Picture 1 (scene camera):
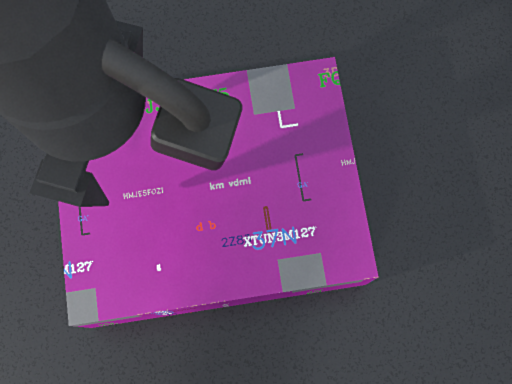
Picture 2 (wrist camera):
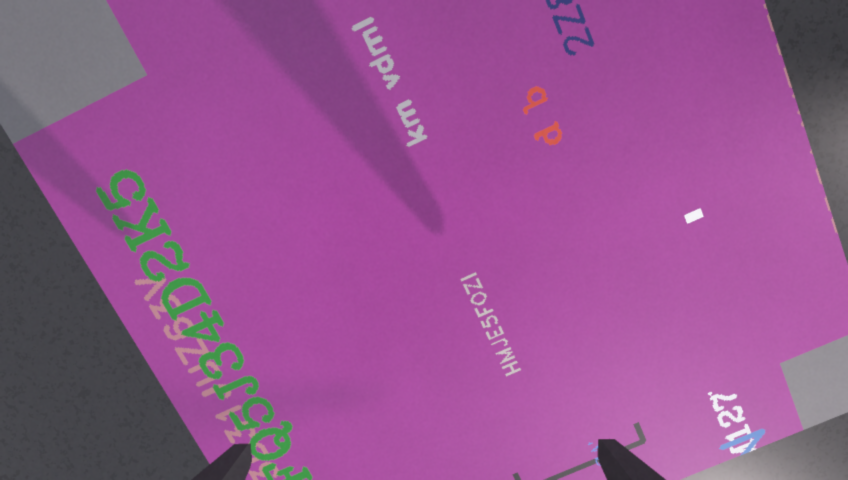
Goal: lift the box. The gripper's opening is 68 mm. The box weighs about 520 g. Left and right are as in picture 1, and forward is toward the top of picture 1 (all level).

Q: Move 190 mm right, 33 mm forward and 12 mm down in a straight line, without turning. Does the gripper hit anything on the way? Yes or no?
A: No
